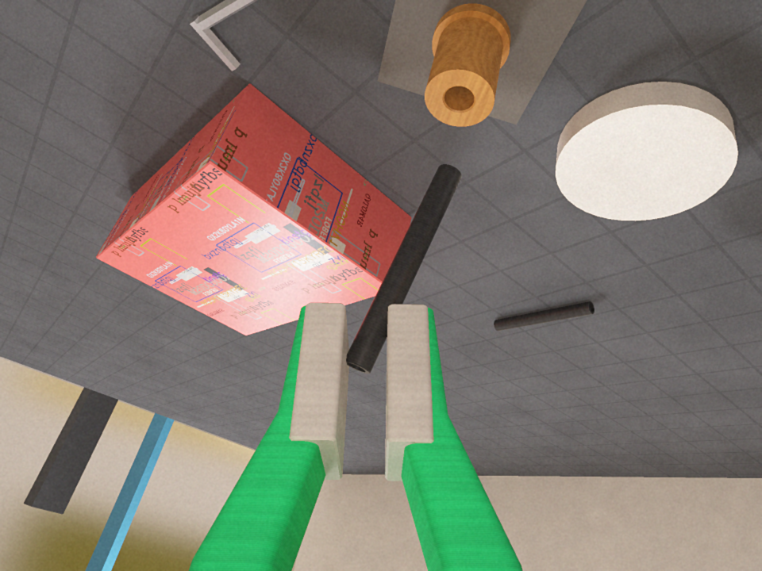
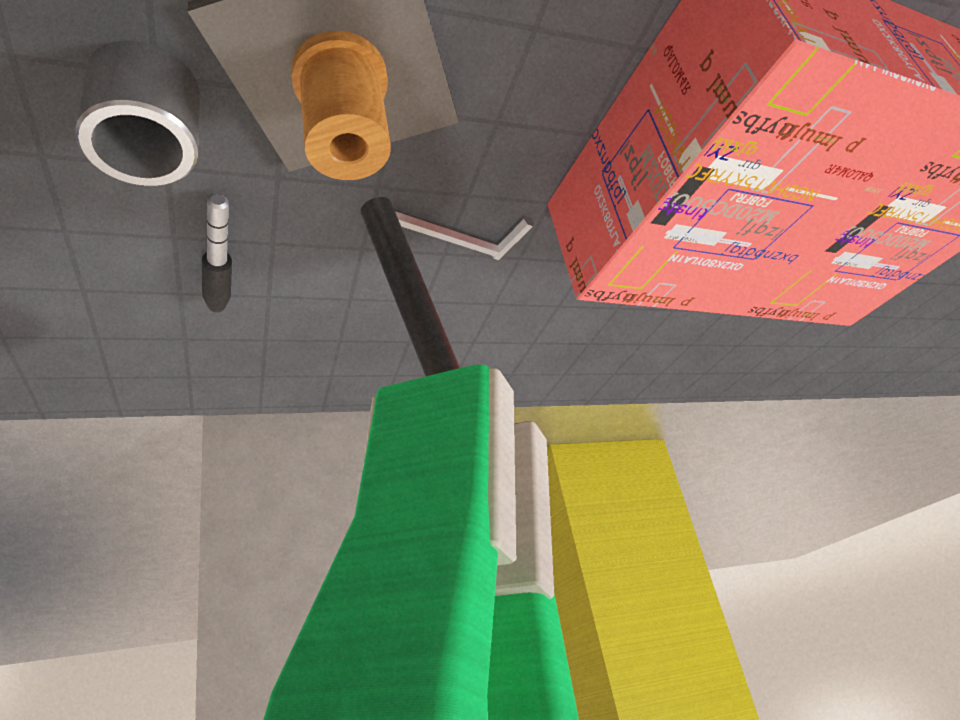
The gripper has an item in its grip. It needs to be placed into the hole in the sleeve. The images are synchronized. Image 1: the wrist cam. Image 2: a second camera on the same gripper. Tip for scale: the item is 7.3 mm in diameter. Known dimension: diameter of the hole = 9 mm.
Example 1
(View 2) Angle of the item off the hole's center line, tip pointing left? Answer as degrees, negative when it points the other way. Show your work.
Tip at [376, 207]
30 mm back along its center line: [421, 320]
If it were straight, that would be at [391, 317]
The difference has a component of 30.8 px right
At about 4.85 px/mm, that's 30.8 / 4.85 = 6.4 mm
Its back end leans asin(6.4 / 30) = 12° that way, so its tip points left
So: 12
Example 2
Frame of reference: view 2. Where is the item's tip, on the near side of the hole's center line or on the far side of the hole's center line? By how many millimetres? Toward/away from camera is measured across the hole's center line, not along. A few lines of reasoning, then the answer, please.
View 2: tip at [376, 207], hole at [348, 148]
View 1: tip at [449, 172], hole at [458, 99]
Let g be the gap along the axis, d the offset away from view 2's camera, and s the offset to the right in view 2
s ≈ 4.7 mm
In view 2 it looks 12.9 mm out along the axis: 0.67 g + 0.74 d - 0.01 s = 12.9
In view 1 it looks 19.8 mm out along the axis: 0.65 g - 0.3 d + 0.7 s = 19.8
Solving: g = 23.6 mm, d = -3.9 mm
So: 3.9 mm to the near side
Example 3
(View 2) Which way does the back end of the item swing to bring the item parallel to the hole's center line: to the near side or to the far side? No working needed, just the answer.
Near side
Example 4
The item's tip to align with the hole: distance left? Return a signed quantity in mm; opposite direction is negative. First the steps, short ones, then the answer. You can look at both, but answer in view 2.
Tip at [376, 207], hole at [348, 148]
Gap along the axis ≈ 23.6 mm
Pushed straight in, it lands at [365, 134]
Its miss has a component of 19.3 px right
Scale that way ≈ 4.13 px/mm
Offset = 19.3 / 4.13 = 4.7 mm
So: 4.7
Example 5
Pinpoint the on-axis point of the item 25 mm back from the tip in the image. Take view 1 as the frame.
[415, 244]
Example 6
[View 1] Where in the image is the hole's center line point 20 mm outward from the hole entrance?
[448, 147]
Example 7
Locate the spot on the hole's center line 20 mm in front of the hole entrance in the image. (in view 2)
[355, 209]
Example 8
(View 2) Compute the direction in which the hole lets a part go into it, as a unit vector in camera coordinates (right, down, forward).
[-0.18, -0.86, 0.48]
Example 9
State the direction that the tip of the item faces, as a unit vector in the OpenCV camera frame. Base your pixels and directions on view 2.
[-0.37, -0.87, 0.32]
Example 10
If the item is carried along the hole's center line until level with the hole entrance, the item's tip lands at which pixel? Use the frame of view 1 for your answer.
[461, 115]
